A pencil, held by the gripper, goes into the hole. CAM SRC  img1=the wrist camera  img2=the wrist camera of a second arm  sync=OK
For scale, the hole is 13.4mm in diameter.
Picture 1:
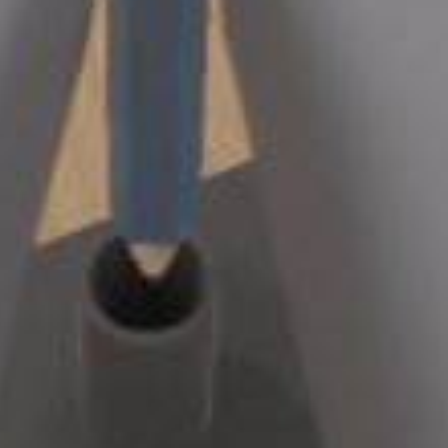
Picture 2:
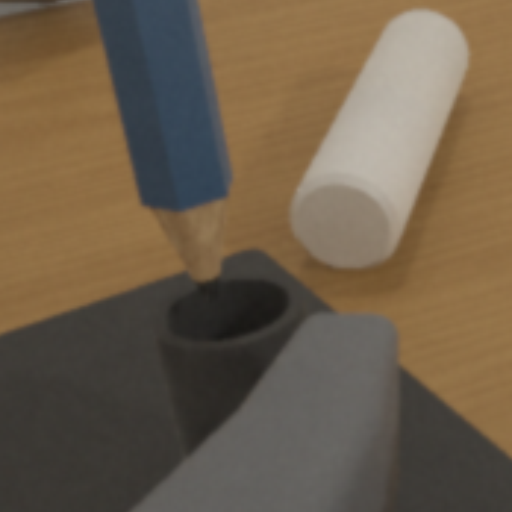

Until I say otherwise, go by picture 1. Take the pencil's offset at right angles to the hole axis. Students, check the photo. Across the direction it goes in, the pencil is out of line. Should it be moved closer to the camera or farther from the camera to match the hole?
Farther
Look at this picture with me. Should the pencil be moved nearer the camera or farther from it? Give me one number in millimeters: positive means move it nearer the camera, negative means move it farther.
-1 mm
